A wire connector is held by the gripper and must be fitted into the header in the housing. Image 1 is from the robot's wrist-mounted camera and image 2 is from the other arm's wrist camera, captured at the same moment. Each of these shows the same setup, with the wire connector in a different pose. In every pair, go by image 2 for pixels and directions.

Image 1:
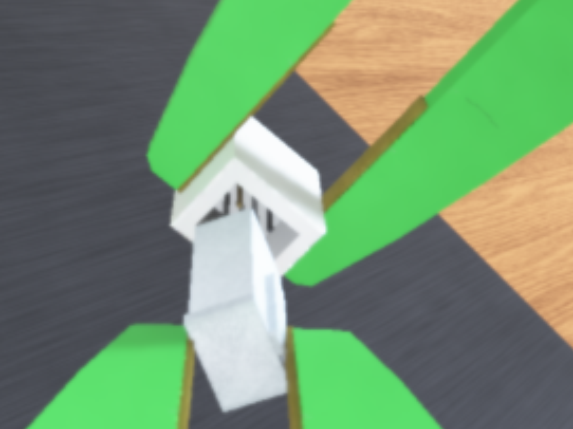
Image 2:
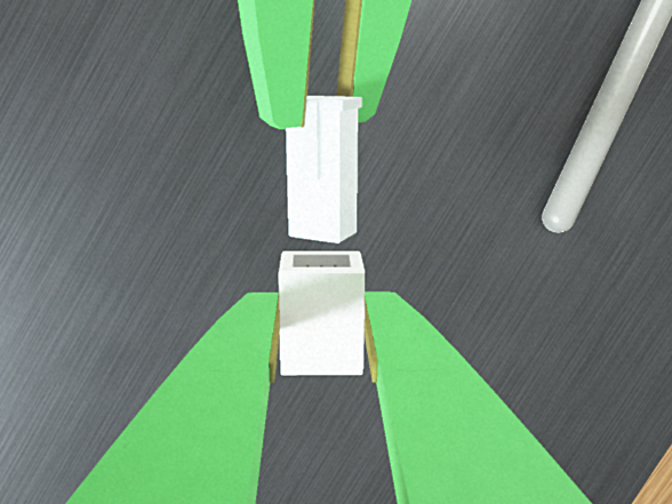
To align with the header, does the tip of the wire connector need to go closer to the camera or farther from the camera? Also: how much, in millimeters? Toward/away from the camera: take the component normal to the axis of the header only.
1.8 mm closer

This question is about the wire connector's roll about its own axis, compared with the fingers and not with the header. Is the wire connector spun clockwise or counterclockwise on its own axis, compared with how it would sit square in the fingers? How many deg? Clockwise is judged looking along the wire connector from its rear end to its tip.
22° counterclockwise

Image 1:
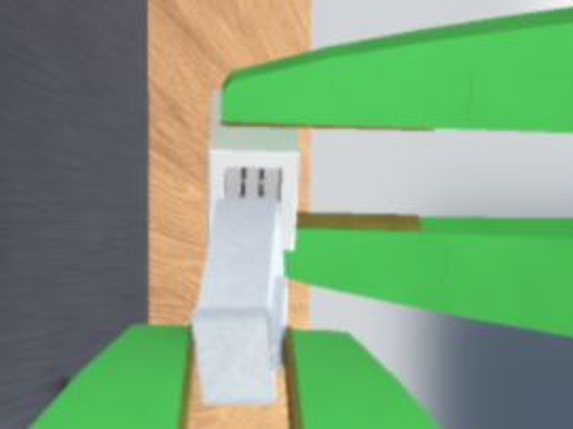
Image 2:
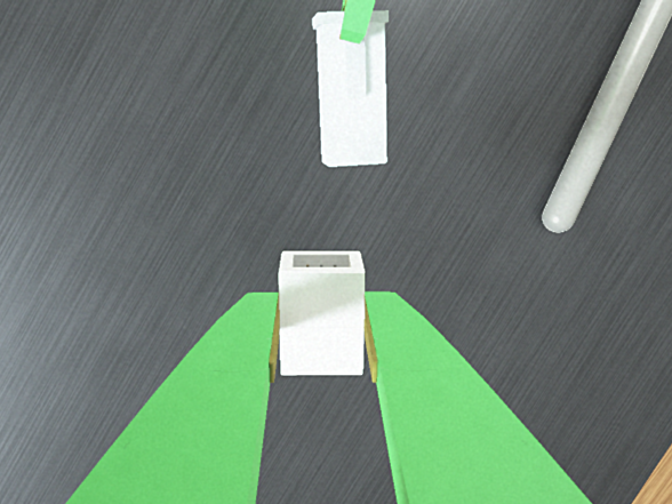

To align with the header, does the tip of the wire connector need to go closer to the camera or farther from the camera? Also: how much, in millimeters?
0.6 mm closer

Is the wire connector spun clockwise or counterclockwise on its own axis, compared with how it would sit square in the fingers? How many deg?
7° counterclockwise

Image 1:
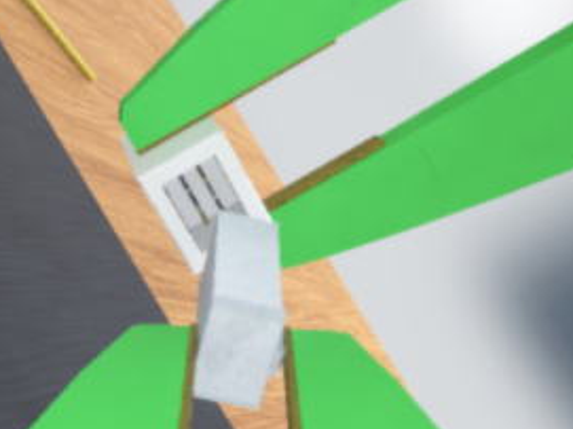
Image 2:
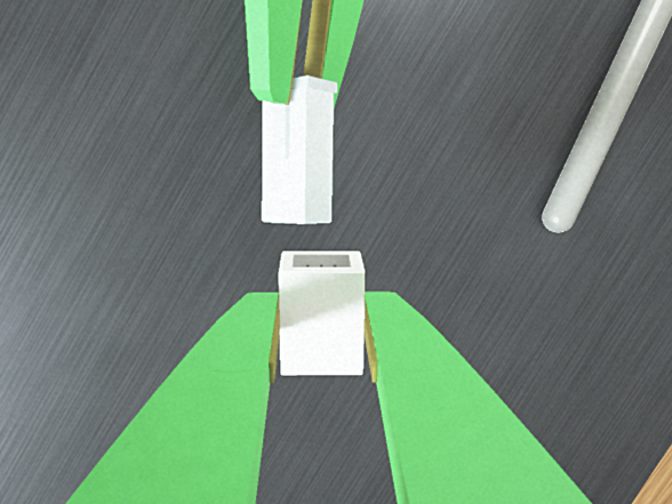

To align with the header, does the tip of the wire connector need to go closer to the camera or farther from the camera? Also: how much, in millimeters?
0.3 mm farther

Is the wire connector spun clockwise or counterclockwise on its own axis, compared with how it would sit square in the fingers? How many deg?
12° clockwise

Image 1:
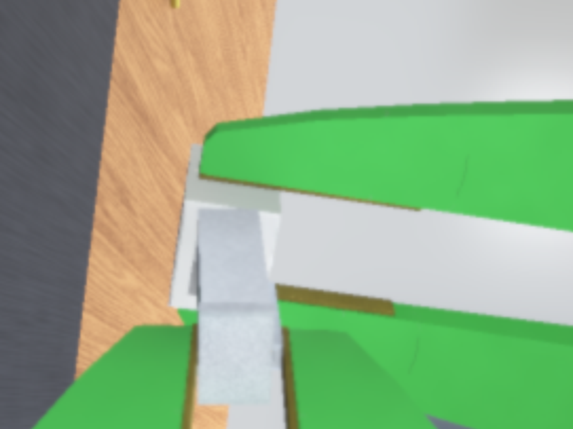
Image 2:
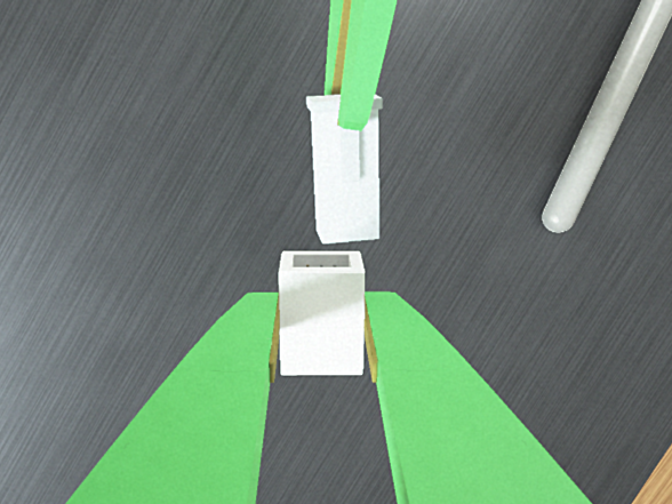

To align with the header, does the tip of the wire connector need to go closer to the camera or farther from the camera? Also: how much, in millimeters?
0.4 mm closer

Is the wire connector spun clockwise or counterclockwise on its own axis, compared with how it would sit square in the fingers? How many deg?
0°
